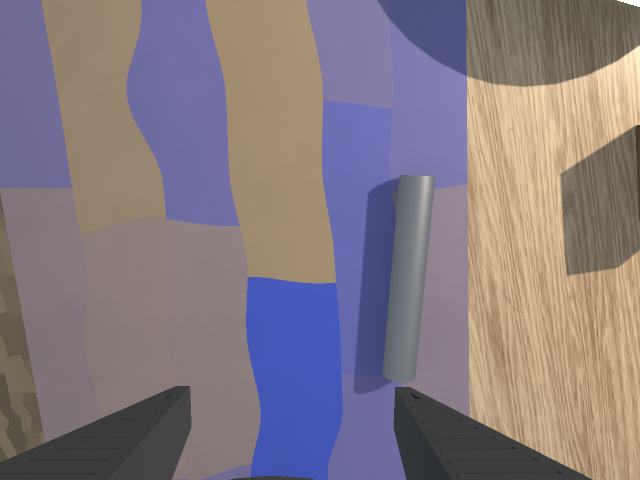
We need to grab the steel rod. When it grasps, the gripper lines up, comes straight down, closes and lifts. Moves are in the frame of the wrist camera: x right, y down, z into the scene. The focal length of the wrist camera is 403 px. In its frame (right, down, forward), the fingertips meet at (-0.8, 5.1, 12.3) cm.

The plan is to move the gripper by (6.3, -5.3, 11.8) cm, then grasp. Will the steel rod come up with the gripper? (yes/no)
yes

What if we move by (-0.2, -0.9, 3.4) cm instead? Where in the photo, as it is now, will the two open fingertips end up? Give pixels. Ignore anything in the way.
(213, 348) and (373, 349)

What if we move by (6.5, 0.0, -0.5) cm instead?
(408, 414) and (618, 414)

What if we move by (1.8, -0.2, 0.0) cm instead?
(250, 401) and (453, 401)

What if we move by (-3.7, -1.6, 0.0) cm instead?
(67, 354) and (272, 355)

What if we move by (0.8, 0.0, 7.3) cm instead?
(256, 344) and (383, 345)

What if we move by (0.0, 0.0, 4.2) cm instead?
(223, 364) and (375, 365)
